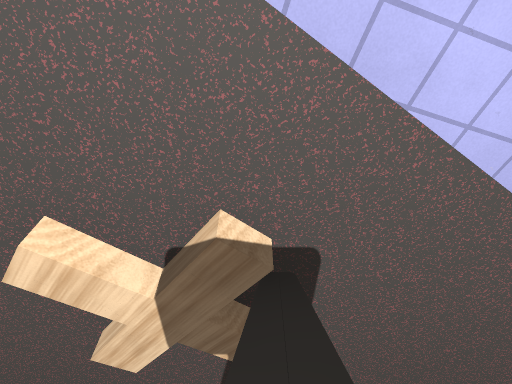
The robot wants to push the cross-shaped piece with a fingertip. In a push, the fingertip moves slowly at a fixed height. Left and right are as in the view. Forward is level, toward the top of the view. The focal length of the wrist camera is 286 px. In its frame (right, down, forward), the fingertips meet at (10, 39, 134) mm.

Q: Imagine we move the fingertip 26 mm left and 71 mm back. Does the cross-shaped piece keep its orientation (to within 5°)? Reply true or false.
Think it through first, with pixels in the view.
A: The push goes from (278, 275) to (230, 347).
In the view, it goes mostly down.
The center of mass is at (170, 306). Projected to the push's height, it's at (168, 312).
The push's line passes right of the center of mass.
Pushing down, right of the center of mass, turns it clockwise.
Answer: false
